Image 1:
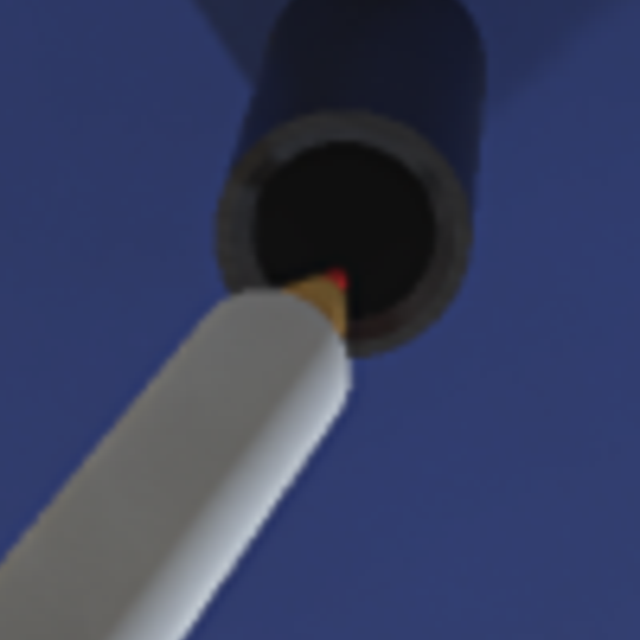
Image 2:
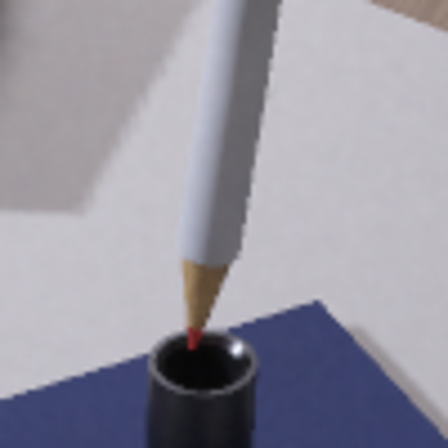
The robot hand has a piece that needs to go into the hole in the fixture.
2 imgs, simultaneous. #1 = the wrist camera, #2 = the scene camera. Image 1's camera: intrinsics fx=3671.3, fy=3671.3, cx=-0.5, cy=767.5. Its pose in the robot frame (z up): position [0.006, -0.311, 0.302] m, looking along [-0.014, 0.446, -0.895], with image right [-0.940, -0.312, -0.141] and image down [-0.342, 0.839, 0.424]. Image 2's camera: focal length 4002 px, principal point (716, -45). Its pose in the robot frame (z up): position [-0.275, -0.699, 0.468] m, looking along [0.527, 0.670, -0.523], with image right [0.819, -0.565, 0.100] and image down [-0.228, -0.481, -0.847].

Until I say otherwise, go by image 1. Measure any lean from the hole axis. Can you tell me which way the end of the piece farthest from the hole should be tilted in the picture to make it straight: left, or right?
Right
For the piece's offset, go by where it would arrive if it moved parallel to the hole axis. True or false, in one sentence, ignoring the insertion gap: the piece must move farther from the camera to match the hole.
False, it must not move farther from the camera.
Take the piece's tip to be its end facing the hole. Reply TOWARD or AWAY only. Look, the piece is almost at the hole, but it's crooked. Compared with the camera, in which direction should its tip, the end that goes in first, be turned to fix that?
AWAY
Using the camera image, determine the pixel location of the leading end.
(336, 278)
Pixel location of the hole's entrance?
(342, 237)
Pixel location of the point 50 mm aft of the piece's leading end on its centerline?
(135, 544)
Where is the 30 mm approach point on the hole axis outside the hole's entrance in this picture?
(315, 376)
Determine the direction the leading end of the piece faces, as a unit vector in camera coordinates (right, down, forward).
[0.32, -0.43, 0.85]
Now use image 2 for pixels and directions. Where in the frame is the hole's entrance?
(202, 361)
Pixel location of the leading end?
(192, 348)
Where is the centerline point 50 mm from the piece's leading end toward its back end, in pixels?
(234, 81)
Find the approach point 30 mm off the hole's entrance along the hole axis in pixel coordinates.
(208, 216)
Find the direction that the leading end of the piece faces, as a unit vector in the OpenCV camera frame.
[-0.19, 0.91, 0.38]
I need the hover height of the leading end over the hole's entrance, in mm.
1.2 mm
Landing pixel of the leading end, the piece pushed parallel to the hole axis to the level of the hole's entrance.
(192, 354)
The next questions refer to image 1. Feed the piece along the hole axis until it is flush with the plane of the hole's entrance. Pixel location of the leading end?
(337, 273)
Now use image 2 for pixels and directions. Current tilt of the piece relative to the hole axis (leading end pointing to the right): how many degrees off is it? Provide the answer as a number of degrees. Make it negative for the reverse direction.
-6
